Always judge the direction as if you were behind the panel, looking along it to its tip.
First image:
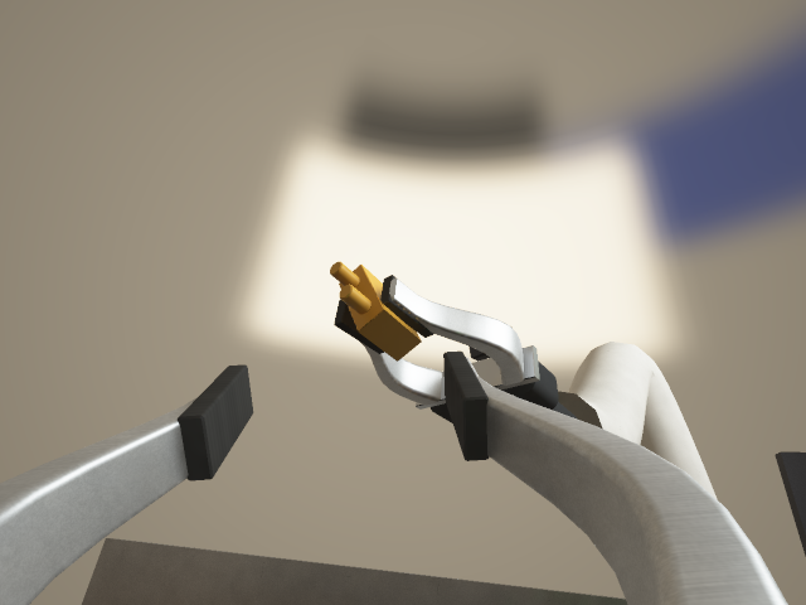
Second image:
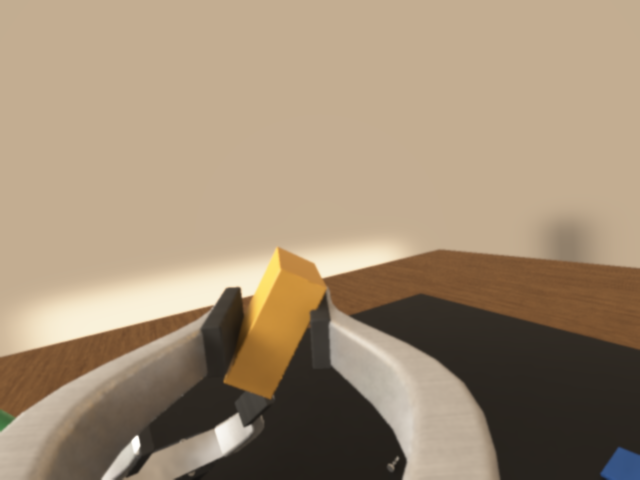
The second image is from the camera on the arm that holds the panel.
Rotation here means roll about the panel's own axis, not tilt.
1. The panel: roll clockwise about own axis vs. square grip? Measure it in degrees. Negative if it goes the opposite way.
30
